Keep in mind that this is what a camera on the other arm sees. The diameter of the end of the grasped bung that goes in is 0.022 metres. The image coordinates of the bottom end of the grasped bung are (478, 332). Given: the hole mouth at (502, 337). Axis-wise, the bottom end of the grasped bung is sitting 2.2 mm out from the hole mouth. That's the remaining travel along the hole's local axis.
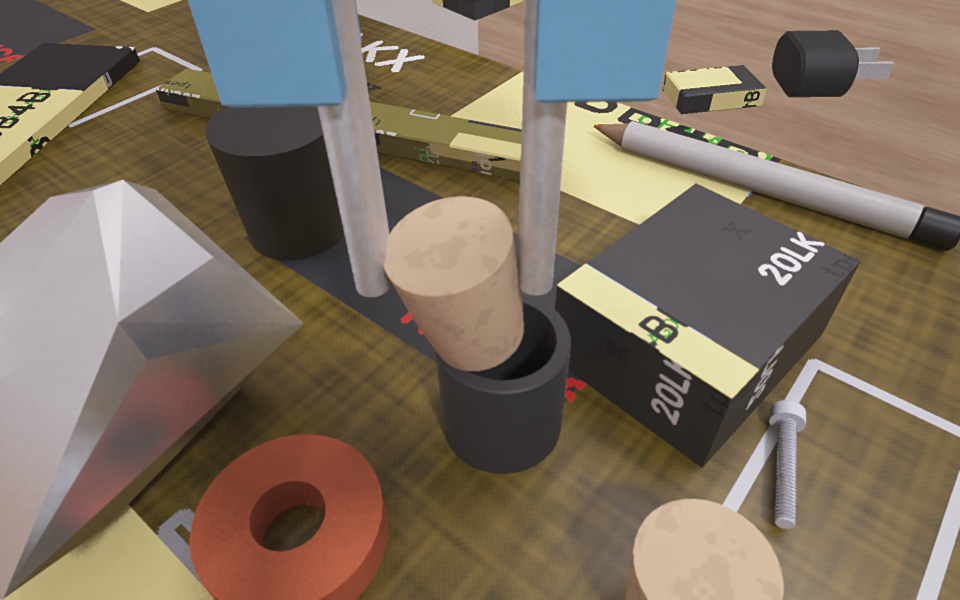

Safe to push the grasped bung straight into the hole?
No. Tilt the grasped bung's top 11 degrees to the right and 6 degrees away from the viewer, pivoting on its bottom. Move the grasped bung 5.0 mm to the right. Then guide it straight in.
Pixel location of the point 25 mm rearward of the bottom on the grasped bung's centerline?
(449, 251)
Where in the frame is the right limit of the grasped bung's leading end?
(523, 326)
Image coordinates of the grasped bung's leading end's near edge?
(479, 370)
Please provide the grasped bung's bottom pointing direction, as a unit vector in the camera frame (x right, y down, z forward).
[0.20, 0.61, 0.77]
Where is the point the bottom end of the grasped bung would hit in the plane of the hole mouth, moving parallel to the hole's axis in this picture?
(478, 339)
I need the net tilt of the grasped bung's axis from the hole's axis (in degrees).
12 degrees
